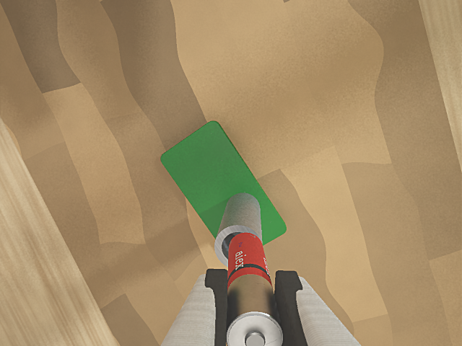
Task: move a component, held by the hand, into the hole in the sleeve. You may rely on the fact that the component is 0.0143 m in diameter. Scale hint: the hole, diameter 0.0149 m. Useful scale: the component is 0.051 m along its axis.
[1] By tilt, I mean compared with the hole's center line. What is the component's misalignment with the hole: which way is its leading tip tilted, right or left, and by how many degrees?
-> Left, 4 degrees

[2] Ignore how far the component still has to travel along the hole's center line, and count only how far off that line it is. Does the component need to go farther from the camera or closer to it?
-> Farther from the camera, by 3.2 mm.

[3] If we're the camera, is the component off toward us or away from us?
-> toward us

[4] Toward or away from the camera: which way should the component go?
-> Away from the camera

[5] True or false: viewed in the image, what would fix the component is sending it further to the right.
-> False
